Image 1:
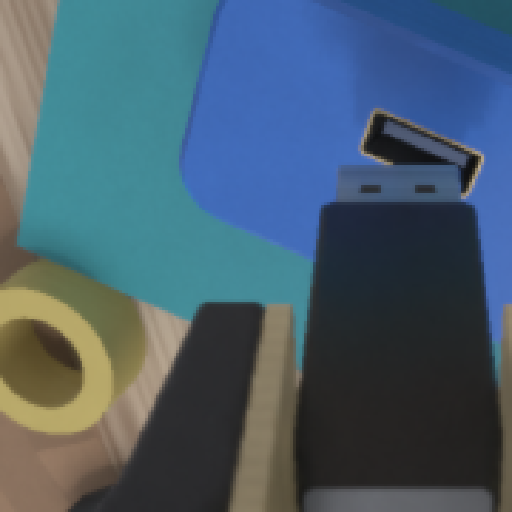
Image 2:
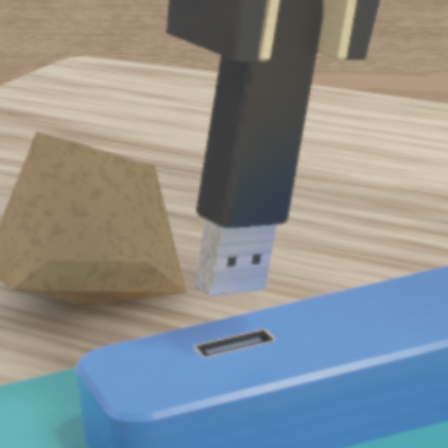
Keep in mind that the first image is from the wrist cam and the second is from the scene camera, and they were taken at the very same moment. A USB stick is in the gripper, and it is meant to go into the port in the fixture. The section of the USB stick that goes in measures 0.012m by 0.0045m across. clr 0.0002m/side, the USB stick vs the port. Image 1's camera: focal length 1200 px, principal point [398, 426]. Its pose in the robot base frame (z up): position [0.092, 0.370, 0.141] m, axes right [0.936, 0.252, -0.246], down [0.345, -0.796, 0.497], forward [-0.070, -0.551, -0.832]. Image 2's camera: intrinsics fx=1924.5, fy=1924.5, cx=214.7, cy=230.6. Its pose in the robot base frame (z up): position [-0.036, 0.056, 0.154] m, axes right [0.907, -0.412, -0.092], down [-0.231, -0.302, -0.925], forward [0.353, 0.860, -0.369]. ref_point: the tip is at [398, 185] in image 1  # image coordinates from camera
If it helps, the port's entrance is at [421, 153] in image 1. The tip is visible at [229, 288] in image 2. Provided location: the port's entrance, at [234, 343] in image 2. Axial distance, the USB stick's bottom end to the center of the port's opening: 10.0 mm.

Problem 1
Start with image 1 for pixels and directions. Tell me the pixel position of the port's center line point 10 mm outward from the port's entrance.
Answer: [398, 184]
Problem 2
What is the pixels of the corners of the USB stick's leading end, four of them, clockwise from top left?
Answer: [337, 164], [458, 164], [457, 205], [339, 205]
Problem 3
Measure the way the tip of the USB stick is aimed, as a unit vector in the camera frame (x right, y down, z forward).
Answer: [0.00, -0.59, 0.81]
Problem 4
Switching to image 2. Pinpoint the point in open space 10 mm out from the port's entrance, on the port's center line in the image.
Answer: [229, 288]
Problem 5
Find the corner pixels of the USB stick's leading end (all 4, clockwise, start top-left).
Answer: [193, 287], [248, 281], [266, 290], [210, 296]
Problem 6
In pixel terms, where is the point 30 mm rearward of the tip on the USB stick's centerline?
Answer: [259, 112]
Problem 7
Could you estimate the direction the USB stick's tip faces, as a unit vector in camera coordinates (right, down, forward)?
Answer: [-0.15, 0.95, 0.28]
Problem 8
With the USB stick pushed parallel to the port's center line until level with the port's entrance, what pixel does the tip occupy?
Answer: [235, 343]
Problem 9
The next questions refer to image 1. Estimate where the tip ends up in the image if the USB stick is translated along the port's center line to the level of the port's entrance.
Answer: [421, 154]
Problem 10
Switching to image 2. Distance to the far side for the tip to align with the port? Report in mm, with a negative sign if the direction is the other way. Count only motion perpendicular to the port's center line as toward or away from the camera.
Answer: 0.1
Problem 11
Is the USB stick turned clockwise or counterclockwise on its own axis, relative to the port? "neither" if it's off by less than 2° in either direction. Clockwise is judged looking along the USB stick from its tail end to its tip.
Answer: Counterclockwise
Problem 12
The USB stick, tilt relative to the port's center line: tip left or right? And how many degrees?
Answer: Left, 14°
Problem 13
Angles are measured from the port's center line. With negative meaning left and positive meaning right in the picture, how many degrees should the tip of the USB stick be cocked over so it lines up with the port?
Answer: 14°
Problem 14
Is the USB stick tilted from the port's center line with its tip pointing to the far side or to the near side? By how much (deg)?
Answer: Near side, 5°
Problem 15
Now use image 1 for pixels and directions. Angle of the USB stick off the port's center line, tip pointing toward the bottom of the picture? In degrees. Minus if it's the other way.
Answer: -5
